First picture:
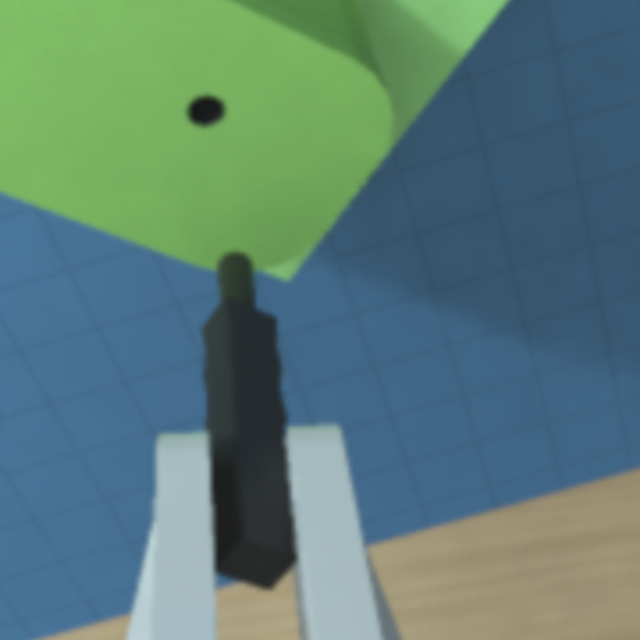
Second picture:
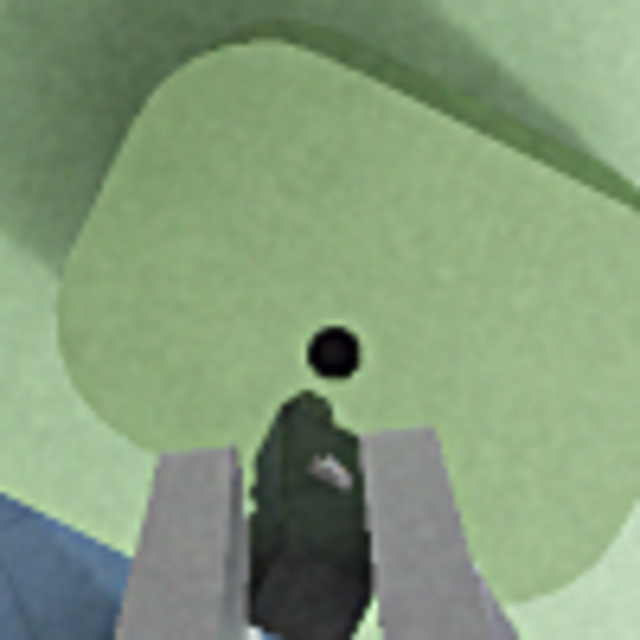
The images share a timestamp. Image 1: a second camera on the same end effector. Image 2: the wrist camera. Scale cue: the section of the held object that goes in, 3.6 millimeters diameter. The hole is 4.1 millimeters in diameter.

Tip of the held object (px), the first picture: (235,264)
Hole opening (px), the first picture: (206,111)
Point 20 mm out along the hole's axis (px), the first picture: (223,225)
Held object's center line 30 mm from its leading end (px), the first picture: (251,496)
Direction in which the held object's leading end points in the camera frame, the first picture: [-0.09, -0.60, 0.79]
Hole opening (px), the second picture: (334,354)
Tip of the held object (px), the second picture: (307,416)
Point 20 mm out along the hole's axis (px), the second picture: (321,412)
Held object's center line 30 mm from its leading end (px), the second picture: (310,561)
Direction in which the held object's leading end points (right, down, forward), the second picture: [-0.01, -0.16, 0.99]
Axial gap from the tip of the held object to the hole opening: 25 mm
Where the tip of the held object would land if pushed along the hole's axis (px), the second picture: (325,343)
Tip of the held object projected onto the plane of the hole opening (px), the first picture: (211,117)
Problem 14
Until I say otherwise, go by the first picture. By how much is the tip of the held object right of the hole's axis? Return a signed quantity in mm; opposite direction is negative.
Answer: 1
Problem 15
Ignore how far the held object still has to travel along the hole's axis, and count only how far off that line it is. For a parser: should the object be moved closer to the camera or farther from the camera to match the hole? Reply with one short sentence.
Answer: It should be moved closer to the camera.
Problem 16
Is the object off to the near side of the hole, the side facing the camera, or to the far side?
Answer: far
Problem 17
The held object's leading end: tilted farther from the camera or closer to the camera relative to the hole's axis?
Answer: Farther
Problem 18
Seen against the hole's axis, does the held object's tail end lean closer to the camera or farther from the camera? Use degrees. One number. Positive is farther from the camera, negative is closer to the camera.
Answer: -2
